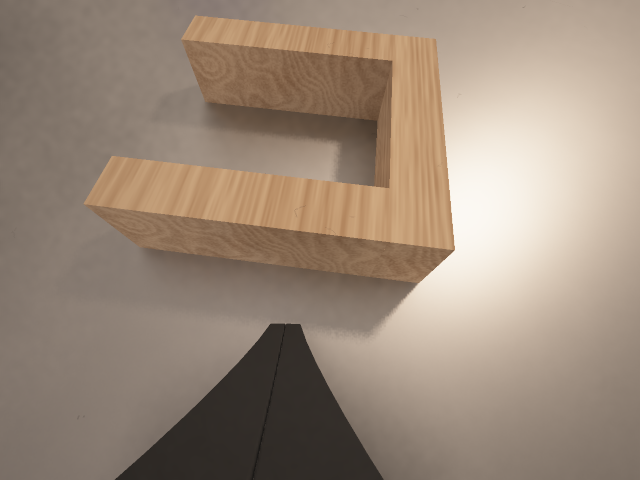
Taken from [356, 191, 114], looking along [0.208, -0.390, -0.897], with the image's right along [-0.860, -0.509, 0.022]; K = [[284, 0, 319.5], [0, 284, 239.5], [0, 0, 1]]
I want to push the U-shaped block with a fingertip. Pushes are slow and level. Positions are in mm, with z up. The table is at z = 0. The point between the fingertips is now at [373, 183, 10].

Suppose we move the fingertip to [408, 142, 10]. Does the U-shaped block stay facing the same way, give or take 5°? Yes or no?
No

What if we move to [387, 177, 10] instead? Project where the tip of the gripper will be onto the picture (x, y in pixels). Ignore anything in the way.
[263, 295]
